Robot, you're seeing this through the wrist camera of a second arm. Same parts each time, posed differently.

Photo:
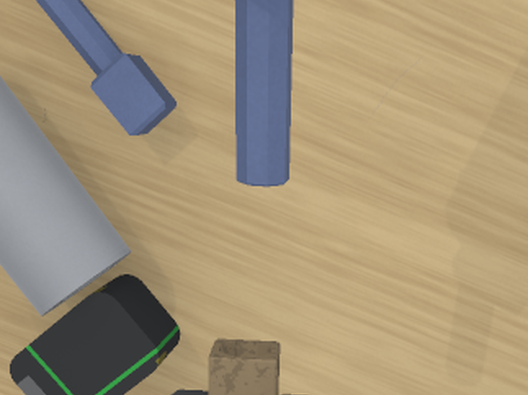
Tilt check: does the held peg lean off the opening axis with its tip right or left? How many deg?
right, 1°
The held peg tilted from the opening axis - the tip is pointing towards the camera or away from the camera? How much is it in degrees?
away, 5°
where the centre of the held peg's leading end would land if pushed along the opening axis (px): (258, 356)

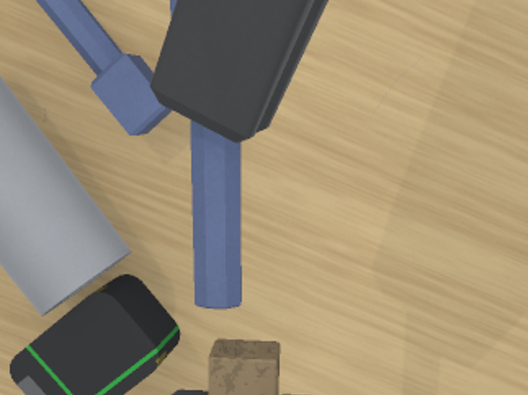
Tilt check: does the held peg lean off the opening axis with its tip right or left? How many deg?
right, 1°
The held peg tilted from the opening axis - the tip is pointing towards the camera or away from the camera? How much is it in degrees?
towards, 2°
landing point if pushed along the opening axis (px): (218, 346)
